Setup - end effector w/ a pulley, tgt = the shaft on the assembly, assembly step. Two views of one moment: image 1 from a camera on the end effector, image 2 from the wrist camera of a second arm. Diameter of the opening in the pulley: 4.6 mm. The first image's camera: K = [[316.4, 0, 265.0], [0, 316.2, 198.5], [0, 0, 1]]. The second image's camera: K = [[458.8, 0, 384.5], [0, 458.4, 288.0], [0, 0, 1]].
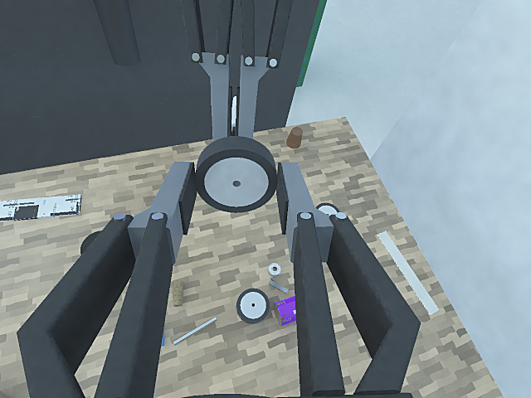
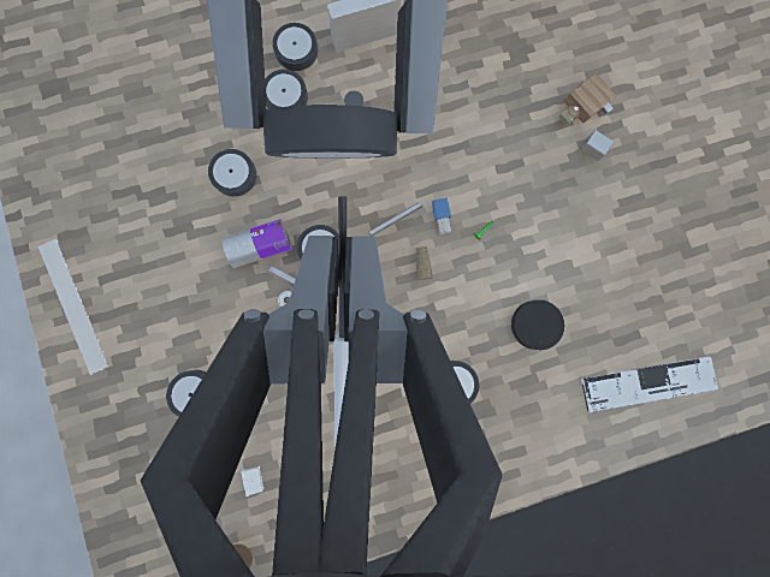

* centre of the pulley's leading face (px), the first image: (236, 169)
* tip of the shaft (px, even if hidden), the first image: (231, 162)
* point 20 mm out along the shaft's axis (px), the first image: (230, 177)
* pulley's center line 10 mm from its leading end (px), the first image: (236, 179)
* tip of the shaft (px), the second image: (342, 196)
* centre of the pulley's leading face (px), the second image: (332, 155)
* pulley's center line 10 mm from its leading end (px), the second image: (331, 126)
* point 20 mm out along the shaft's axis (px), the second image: (342, 142)
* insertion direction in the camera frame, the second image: [-0.03, 0.93, 0.37]
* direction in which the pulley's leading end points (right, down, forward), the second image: [0.01, 0.97, 0.23]
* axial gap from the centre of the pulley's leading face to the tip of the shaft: 15.5 mm
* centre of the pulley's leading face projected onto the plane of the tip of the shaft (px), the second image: (332, 198)
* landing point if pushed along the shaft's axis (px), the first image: (237, 157)

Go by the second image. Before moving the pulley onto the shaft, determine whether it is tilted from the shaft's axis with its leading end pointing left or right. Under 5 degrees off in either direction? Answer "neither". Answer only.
neither

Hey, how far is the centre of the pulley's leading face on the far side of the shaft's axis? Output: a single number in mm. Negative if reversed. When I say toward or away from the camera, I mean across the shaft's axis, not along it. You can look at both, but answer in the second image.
-3.0

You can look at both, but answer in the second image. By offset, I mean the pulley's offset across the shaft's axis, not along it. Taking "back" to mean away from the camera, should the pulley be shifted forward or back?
back

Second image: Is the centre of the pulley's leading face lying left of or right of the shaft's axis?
left

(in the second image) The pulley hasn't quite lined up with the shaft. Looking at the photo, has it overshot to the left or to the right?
It has overshot to the left.

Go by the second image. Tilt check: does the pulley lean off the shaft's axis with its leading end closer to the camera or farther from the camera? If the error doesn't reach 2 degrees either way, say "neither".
closer

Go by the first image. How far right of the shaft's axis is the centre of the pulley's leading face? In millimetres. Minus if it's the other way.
3.5

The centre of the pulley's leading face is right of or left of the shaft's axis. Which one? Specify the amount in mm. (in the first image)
right, 3.5 mm
